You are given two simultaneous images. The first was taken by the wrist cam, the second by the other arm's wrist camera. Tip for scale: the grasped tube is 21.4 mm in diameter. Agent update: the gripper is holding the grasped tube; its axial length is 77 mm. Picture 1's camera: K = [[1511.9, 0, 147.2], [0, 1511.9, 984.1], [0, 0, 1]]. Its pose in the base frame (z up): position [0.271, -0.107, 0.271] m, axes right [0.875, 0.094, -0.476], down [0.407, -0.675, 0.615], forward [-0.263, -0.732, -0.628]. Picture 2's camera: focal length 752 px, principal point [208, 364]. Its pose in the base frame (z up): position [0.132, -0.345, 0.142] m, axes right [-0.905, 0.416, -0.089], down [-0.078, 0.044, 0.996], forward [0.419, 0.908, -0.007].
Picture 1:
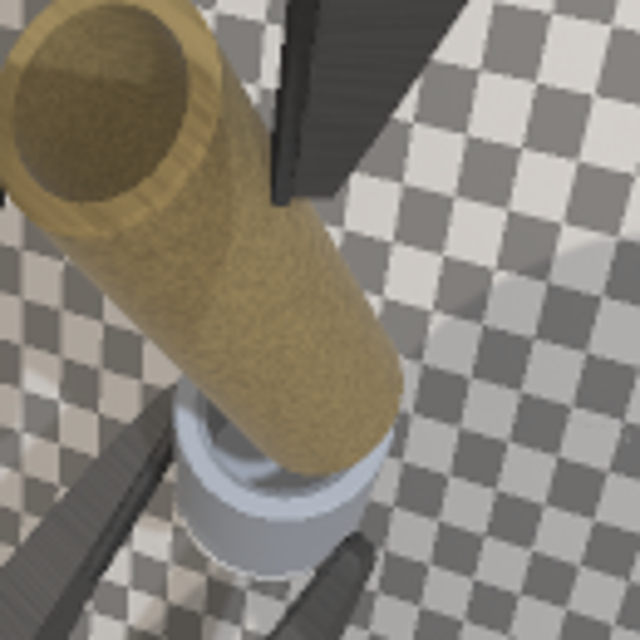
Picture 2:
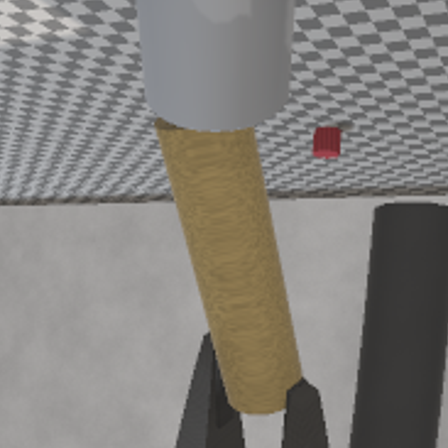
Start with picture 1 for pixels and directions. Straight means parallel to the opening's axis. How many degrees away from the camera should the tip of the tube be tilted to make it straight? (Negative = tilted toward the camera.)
-7.3°

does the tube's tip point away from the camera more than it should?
yes

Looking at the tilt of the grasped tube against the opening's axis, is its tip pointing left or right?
right

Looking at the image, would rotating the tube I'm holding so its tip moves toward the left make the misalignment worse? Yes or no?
No
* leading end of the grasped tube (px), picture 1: [323, 393]
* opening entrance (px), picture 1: [285, 408]
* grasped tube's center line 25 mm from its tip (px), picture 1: [270, 325]
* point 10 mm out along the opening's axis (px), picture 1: [291, 378]
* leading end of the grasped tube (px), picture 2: [201, 112]
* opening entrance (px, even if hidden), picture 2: [217, 92]
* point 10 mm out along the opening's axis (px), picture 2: [217, 134]
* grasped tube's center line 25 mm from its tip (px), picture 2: [225, 217]
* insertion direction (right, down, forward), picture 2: [-0.02, -0.65, -0.76]
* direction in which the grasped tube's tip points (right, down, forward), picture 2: [-0.23, -0.81, -0.54]
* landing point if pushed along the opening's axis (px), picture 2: [200, 85]
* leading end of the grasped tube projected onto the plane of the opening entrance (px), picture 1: [318, 411]
